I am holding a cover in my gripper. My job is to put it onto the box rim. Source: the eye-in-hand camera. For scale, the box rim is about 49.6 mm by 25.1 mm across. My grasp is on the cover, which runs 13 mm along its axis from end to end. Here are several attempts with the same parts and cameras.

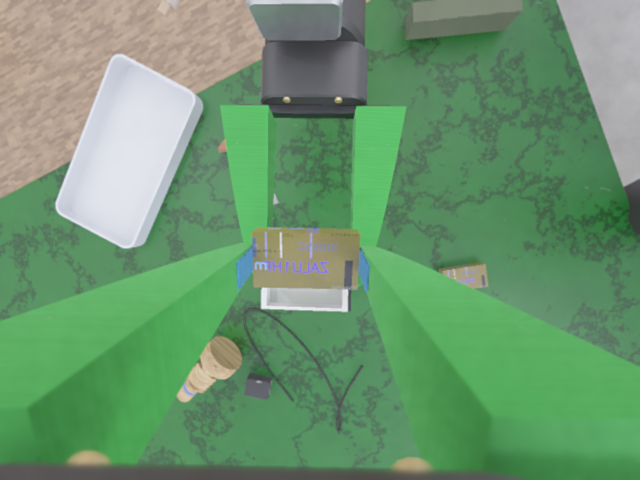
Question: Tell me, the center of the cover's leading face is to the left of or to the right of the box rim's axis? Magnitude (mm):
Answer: 1.8 mm right
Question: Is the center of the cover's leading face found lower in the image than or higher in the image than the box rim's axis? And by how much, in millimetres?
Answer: 19.9 mm higher
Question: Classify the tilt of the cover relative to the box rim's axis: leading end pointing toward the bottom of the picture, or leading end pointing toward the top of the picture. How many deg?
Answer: 11° up
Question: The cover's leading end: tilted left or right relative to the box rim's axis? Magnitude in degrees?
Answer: 2° left
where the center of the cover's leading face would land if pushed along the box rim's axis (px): (307, 253)
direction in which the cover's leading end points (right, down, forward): [0.00, -0.23, 0.97]

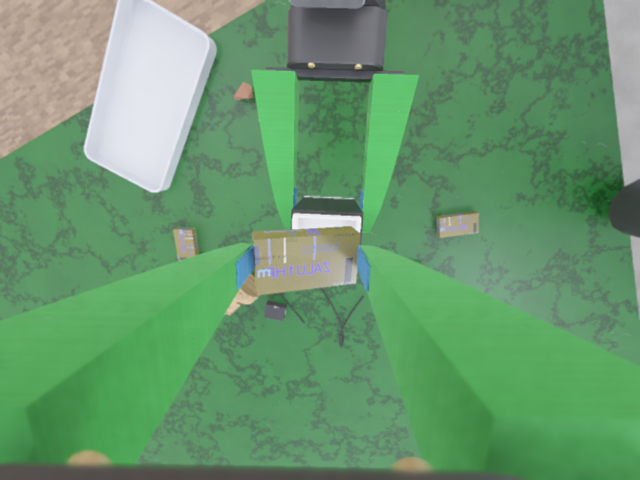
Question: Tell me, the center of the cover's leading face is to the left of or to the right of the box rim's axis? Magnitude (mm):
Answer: 11.1 mm left
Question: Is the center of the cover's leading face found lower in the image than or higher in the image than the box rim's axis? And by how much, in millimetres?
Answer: 0.7 mm higher
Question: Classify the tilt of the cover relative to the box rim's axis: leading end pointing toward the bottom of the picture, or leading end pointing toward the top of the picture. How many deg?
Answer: 6° up
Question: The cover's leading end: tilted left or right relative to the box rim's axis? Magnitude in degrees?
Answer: 19° left
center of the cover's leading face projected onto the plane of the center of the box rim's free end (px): (311, 232)
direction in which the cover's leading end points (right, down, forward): [-0.28, -0.34, 0.90]

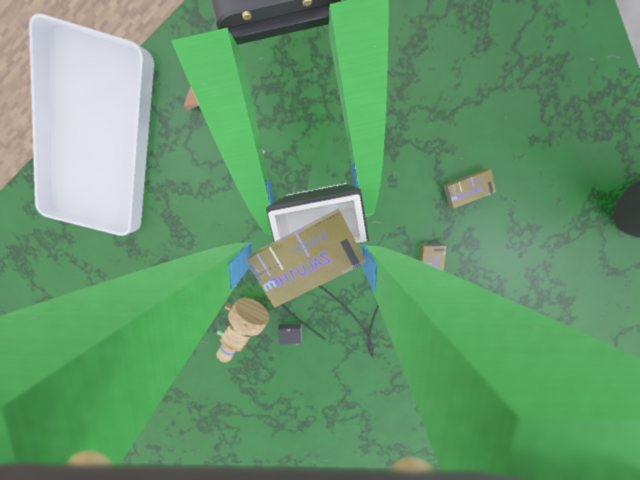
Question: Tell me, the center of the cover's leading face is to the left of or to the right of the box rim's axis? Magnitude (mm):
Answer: 6.0 mm left
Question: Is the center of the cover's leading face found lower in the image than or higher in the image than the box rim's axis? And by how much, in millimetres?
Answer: 15.2 mm lower
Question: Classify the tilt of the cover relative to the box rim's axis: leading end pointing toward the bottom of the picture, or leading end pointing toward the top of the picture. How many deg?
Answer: 0°
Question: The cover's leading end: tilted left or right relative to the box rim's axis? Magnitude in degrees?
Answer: 0°
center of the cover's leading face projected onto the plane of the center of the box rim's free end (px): (307, 254)
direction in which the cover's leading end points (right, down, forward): [0.00, -0.23, 0.97]

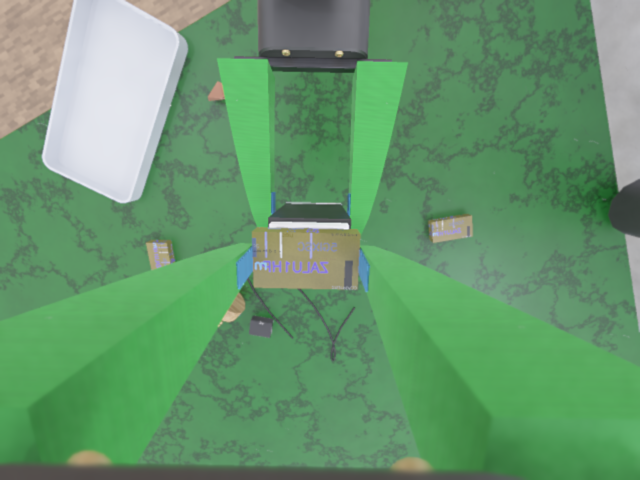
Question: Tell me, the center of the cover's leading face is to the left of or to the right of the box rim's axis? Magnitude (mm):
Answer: 0.0 mm
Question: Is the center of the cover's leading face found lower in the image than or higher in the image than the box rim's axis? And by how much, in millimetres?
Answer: 0.0 mm
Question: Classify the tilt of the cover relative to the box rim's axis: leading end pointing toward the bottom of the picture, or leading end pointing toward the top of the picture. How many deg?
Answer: 0°
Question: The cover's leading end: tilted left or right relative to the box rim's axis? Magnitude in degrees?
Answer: 0°
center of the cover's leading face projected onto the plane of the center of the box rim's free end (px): (308, 244)
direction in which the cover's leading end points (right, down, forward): [0.00, -0.23, 0.97]

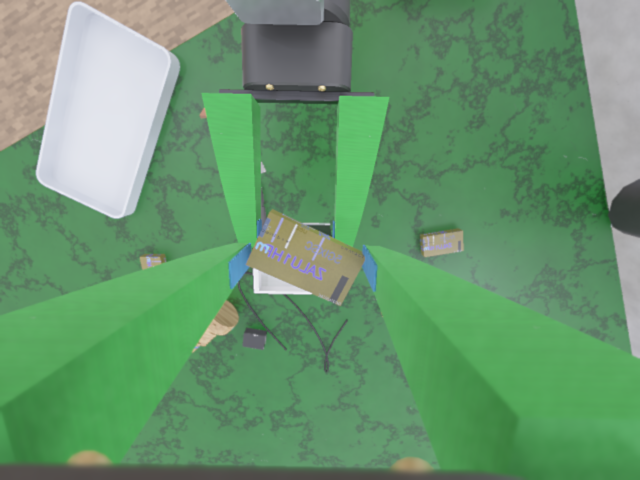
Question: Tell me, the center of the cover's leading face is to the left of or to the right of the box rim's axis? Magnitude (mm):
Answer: 5.3 mm right
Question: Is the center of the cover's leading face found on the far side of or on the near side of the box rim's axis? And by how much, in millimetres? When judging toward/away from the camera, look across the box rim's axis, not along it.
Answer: 22.5 mm to the near side
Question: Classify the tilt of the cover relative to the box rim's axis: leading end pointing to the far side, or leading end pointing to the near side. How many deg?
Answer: 1° to the far side
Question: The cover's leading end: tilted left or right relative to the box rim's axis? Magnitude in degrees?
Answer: 3° left
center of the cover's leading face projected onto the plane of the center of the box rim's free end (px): (308, 245)
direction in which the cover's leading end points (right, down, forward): [-0.06, -0.22, 0.97]

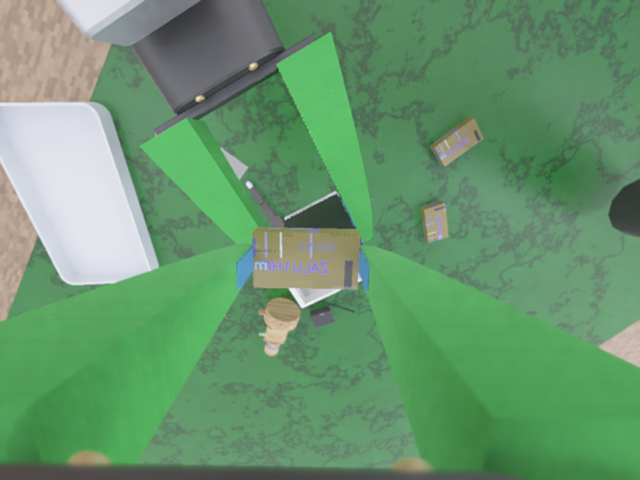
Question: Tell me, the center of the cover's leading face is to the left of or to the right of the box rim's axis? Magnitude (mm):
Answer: 10.5 mm left
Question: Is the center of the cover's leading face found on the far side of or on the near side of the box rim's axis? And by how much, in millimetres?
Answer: 19.9 mm to the near side
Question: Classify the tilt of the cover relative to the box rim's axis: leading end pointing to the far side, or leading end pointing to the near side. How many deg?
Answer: 10° to the far side
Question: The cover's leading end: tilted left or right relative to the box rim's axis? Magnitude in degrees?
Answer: 3° right
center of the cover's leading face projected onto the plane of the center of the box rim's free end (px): (306, 249)
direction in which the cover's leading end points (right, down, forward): [0.00, -0.23, 0.97]
